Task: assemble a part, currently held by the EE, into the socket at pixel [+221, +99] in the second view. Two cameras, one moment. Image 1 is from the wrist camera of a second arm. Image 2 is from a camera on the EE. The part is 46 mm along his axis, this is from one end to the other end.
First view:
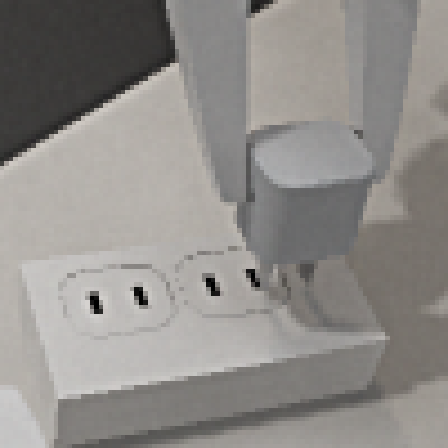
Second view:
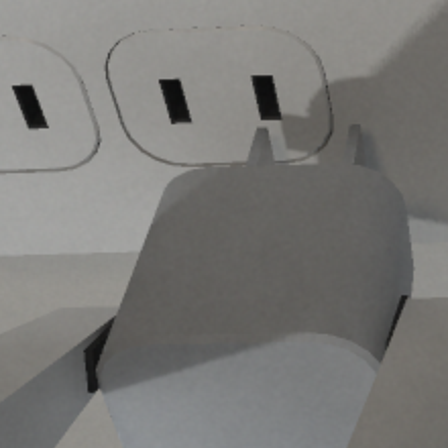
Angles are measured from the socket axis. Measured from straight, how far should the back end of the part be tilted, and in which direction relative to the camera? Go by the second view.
1.9°, away from the camera
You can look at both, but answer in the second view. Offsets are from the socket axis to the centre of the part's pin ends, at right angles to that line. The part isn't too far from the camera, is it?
Yes, it is.
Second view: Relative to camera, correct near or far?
Near
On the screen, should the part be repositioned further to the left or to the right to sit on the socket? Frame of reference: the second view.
It should be repositioned further to the left.
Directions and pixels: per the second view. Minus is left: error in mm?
13.4 mm
